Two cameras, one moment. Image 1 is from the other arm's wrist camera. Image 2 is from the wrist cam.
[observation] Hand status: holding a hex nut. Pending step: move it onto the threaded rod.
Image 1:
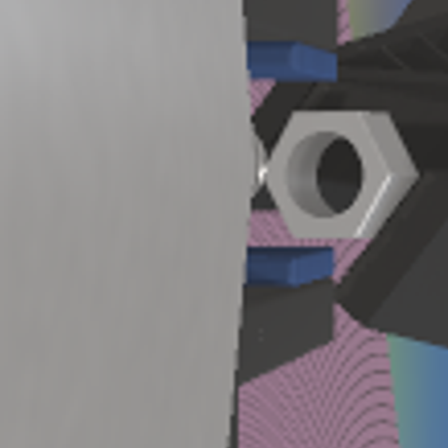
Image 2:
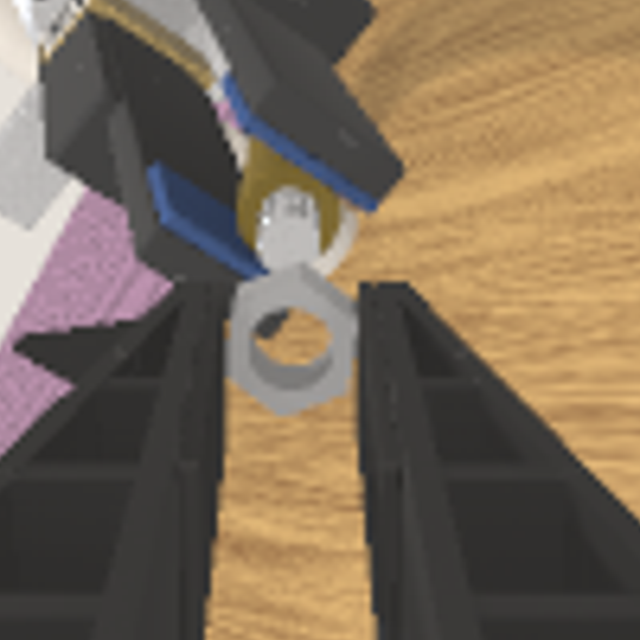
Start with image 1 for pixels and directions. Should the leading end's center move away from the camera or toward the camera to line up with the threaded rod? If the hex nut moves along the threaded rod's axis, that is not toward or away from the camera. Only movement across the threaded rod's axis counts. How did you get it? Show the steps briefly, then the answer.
Image 1: leading end at [324, 174], threaded rod at [229, 163]
Image 2: leading end at [292, 326], threaded rod at [288, 246]
Let g be the gap along the axis, d the offset away from image 1's camera, and s the offset downward in image 1
s ≈ 1.0 mm
In image 1 it looks 9.6 mm out along the axis: 0.48 g - 0.88 d + 0.01 s = 9.6
In image 2 it looks 8.4 mm out along the axis: 0.29 g + 0.58 d + 0.76 s = 8.4
Solving: g = 23.0 mm, d = 1.7 mm
Answer: toward
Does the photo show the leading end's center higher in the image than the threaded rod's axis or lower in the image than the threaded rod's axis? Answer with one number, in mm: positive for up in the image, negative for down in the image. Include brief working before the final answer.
Leading end at [324, 174], threaded rod at [229, 163]
Gap along the axis ≈ 22.8 mm
Pushed straight on, it lands at [213, 174]
Its miss has a component of 11.6 px down in the image
Scale that way ≈ 11.08 px/mm
Offset = 11.6 / 11.08 = 1.0 mm
Answer: -1.0
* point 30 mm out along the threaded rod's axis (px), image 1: [368, 164]
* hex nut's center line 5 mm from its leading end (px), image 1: [346, 175]
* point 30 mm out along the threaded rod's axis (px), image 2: [286, 333]
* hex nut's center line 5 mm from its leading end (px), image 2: [291, 343]
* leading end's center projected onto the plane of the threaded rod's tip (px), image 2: [293, 260]
